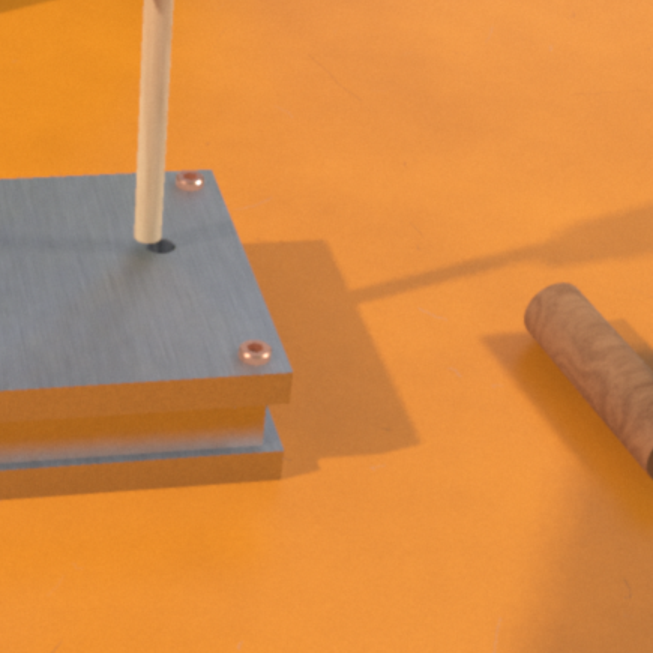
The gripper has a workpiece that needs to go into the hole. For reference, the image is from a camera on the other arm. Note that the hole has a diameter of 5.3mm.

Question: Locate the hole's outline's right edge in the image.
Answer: [174, 246]

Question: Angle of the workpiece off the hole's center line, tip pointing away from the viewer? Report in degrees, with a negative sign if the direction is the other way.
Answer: 0

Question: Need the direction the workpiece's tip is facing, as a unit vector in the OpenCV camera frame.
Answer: [-0.04, 0.76, 0.64]

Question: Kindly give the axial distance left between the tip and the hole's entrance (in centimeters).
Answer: 0.2 cm

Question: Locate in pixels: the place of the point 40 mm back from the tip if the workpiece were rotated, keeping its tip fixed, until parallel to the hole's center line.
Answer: [157, 31]

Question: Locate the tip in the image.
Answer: [147, 236]

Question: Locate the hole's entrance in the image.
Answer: [160, 245]

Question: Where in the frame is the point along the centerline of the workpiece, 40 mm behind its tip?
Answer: [157, 31]

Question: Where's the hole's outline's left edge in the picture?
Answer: [146, 245]

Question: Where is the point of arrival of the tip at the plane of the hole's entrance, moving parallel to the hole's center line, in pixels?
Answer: [147, 247]

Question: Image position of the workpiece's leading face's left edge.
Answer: [134, 235]

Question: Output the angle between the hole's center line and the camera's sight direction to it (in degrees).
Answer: 59°
